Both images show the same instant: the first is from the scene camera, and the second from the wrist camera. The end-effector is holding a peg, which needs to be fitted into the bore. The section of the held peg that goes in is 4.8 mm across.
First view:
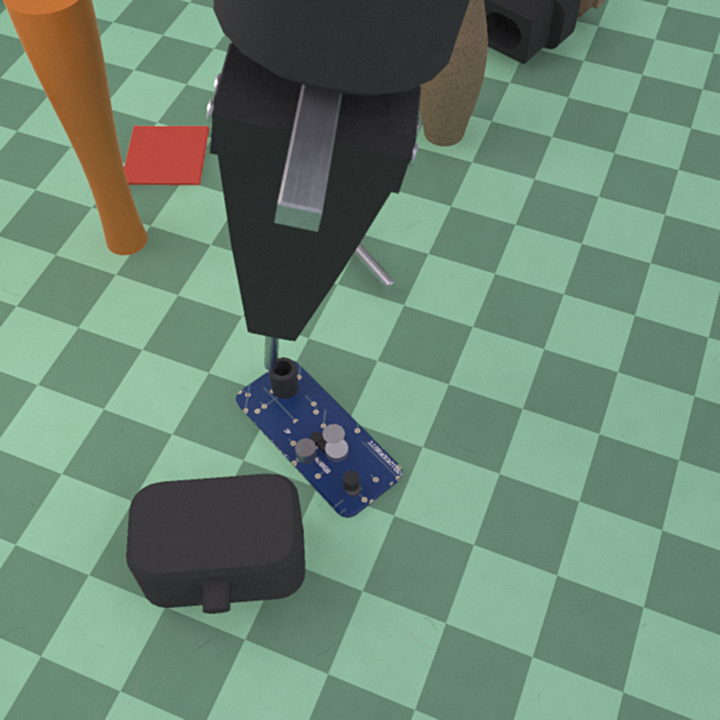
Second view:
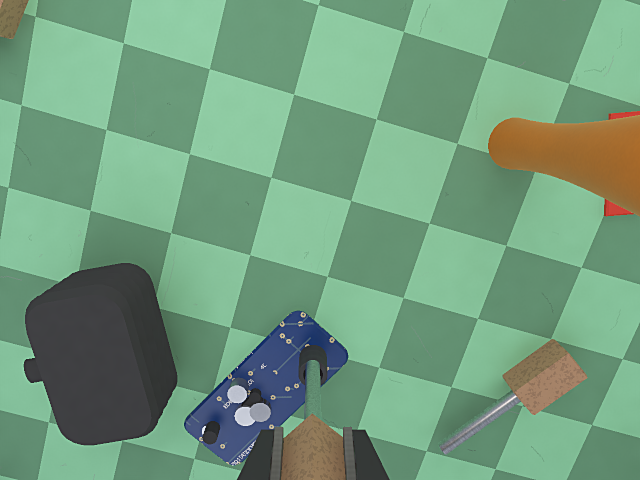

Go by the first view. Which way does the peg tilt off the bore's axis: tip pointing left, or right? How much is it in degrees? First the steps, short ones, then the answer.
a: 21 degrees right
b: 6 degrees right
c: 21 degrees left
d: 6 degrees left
Tip at [270, 365]
10 mm back along its center line: [271, 349]
If it were straight, that would be at [268, 349]
The difference has a component of 3.3 px right
At about 2.92 px/mm, that's 3.3 / 2.92 = 1.1 mm
Its tail end leans asin(1.1 / 10) = 6° that way, so its tip points left
Answer: d
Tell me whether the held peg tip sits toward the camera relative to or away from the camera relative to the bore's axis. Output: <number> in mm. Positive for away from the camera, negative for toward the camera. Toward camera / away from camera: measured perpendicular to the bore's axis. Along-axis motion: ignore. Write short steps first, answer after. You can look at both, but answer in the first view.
The first view: tip at [270, 365], bore at [282, 368]
The second view: tip at [312, 365], bore at [312, 374]
Let g be the gap along the axis, d the offset away from the first view's camera, and s the offset to the right in the first view
s ≈ -3.9 mm
In the first view it looks 1.4 mm out along the axis: 0.56 g + 0.83 d + 0.01 s = 1.4
In the second view it looks -0.1 mm across the axis (right is positive): 0.96 d + 0.28 s = -0.1
Solving: g = 1.0 mm, d = 1.0 mm
Answer: 1.0
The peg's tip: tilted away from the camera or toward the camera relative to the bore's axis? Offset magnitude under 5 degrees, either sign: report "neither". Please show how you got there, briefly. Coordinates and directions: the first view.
Tip at [270, 365]
10 mm back along its center line: [271, 349]
If it were straight, that would be at [268, 349]
The difference has a component of 0.7 px toward the camera
At about 2.38 px/mm, that's 0.7 / 2.38 = 0.3 mm
Its tail end leans asin(0.3 / 10) = 2° that way, so its tip points away from the camera
Answer: neither
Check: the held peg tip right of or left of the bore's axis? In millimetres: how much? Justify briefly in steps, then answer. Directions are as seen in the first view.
Tip at [270, 365], bore at [282, 368]
Gap along the axis ≈ 1.1 mm
Pushed straight in, it lands at [271, 367]
Its miss has a component of 11.1 px left
Scale that way ≈ 2.84 px/mm
Offset = 11.1 / 2.84 = 3.9 mm
Answer: 3.9 mm left
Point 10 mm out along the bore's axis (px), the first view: [280, 352]
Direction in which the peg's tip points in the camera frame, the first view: [-0.11, 0.55, 0.83]
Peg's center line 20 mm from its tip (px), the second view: [312, 404]
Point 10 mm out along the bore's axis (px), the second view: [312, 390]
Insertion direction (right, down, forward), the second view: [0.00, -0.23, 0.97]
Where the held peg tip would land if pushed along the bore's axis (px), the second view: [312, 363]
